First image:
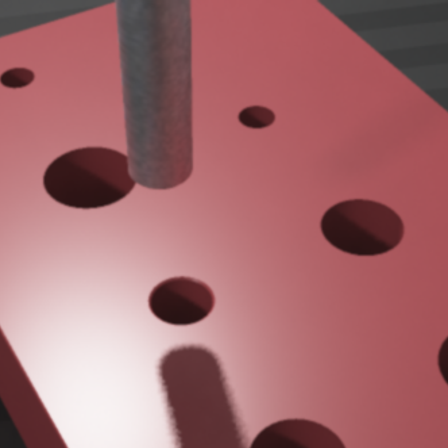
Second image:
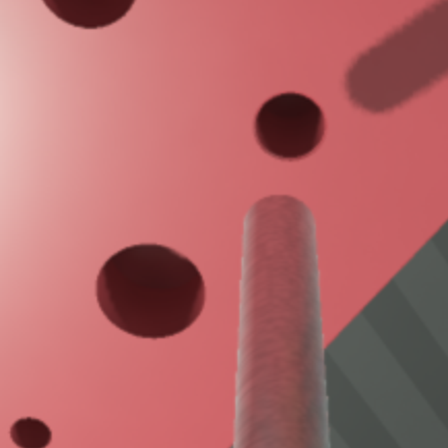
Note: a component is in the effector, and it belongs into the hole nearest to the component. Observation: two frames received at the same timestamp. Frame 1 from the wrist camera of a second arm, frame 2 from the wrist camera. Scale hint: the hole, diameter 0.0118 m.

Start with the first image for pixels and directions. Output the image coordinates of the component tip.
[160, 171]
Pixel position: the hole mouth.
[181, 300]
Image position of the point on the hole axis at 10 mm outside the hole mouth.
[180, 262]
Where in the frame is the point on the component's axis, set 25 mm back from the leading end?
[154, 34]
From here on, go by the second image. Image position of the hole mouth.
[290, 126]
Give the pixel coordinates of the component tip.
[279, 225]
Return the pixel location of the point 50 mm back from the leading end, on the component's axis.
[281, 428]
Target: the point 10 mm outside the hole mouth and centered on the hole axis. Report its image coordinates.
[291, 151]
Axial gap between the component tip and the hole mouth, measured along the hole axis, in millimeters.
27.7 mm
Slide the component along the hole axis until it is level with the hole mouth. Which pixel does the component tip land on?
[278, 149]
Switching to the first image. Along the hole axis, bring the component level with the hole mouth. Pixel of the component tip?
[166, 287]
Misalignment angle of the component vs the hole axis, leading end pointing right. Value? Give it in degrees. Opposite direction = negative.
0
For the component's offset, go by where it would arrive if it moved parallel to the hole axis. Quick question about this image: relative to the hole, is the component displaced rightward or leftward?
It's displaced leftward.
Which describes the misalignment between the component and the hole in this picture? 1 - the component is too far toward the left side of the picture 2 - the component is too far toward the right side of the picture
1
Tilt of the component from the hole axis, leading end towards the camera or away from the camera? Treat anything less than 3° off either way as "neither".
neither
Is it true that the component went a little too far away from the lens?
Yes
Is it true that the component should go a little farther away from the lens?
No
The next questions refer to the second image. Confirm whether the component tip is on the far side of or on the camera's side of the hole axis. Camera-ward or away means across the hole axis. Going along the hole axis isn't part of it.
Far side
